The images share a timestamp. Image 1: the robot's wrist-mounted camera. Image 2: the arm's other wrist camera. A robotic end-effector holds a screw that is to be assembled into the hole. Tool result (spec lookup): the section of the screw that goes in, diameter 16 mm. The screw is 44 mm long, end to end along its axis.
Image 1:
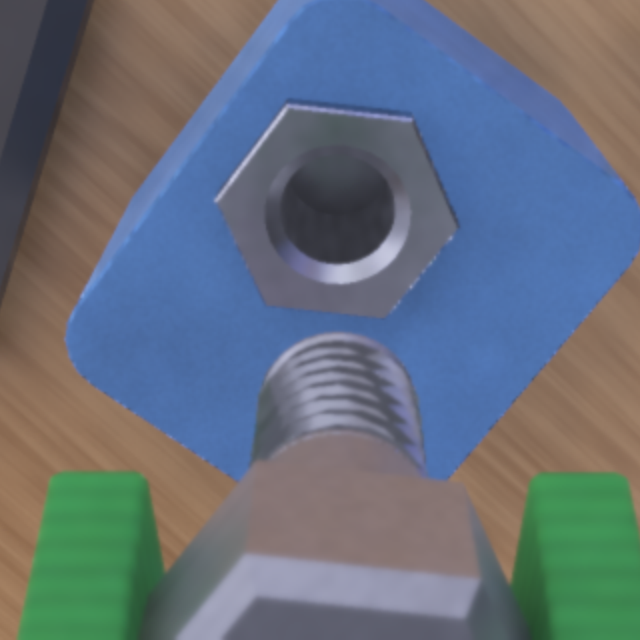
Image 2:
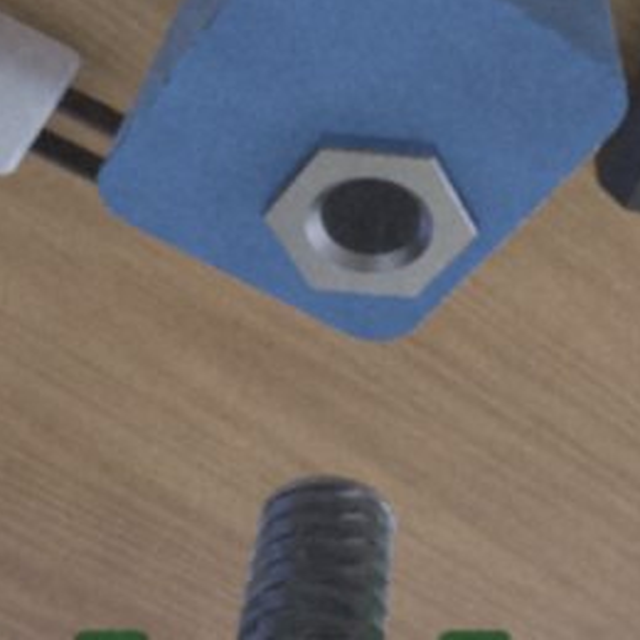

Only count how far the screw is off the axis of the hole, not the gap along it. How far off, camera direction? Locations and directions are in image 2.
2.0 mm too close to the camera.

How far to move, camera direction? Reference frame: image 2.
2.0 mm away from the camera.
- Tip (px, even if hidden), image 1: [338, 402]
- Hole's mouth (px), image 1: [337, 215]
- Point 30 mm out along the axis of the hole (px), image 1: [337, 305]
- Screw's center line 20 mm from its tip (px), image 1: [338, 524]
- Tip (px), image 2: [328, 515]
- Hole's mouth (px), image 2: [369, 226]
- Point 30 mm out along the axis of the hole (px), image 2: [348, 390]
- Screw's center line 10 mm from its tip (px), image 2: [316, 605]
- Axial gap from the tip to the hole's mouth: 48.2 mm
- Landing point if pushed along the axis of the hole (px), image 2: [368, 216]
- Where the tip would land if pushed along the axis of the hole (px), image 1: [338, 229]

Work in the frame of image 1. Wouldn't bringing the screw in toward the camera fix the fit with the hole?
Yes

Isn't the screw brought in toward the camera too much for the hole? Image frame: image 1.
No
